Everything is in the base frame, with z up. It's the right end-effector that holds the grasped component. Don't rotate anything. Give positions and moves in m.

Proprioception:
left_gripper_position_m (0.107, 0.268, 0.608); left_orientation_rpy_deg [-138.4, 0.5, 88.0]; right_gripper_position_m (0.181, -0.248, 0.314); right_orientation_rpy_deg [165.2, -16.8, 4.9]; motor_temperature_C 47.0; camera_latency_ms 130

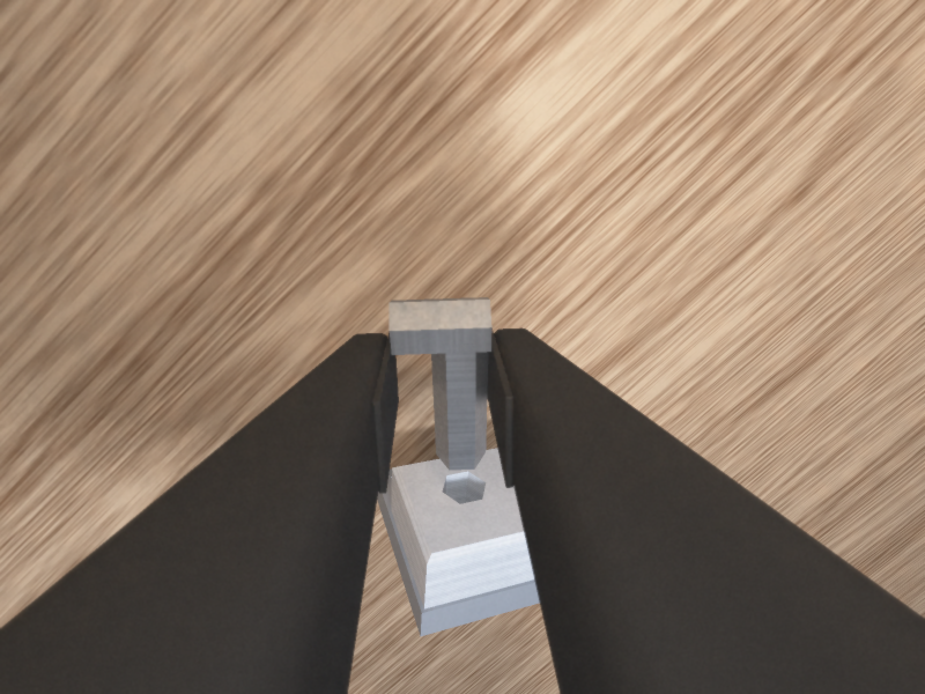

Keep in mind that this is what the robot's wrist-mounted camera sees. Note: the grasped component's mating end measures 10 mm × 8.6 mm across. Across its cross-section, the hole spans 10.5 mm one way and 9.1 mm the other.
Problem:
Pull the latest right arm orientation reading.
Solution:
[165.2, -16.8, 4.9]
